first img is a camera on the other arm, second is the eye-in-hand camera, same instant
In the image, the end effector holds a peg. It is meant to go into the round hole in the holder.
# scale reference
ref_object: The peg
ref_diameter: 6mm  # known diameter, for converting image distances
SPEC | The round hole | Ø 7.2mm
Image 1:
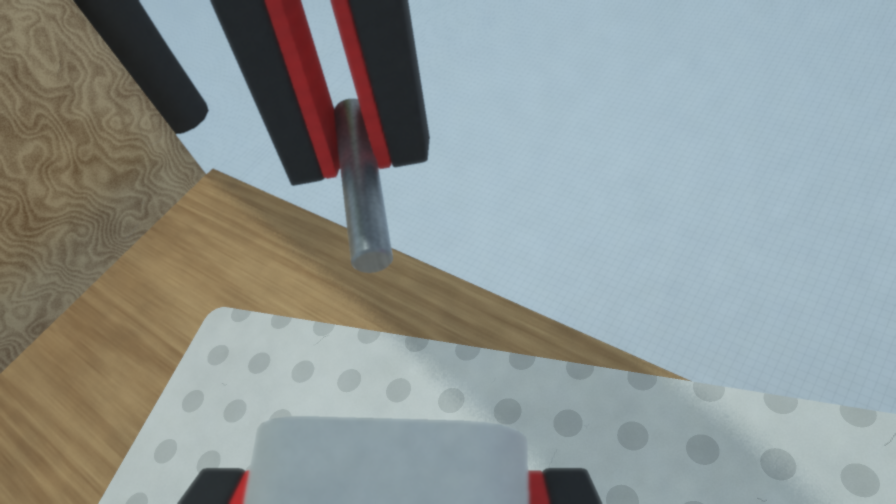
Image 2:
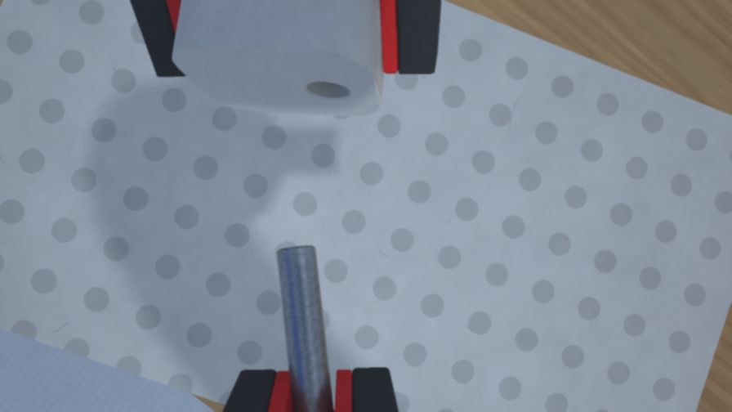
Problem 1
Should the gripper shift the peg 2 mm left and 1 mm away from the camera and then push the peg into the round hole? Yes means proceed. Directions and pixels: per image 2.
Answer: No. That move goes the wrong way. Tilt the peg's tail end 13° left, pivoting on its tip. Move the peg 2 mm right and 1 mm away from the camera. Then slide it straight in.
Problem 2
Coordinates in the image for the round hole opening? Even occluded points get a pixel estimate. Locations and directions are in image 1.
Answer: [340, 447]
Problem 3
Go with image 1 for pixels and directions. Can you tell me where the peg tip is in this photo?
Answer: [372, 262]
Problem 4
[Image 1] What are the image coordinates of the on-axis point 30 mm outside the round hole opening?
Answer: [364, 244]
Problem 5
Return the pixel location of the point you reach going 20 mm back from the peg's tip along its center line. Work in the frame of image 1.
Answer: [358, 160]
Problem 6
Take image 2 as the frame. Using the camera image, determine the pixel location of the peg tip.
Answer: [295, 247]
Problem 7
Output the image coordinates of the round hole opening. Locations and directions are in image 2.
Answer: [328, 91]
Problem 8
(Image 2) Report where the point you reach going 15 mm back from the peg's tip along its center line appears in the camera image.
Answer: [306, 346]
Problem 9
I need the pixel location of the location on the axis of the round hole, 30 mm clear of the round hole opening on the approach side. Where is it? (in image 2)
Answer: [306, 275]
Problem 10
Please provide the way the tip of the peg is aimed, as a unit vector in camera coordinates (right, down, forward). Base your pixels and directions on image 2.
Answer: [-0.12, -0.98, 0.12]
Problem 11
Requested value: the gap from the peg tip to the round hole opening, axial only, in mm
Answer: 26
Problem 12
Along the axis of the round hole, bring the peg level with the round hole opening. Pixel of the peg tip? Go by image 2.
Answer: [315, 87]
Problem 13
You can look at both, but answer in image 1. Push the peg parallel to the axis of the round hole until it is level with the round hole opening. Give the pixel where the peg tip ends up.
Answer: [352, 445]
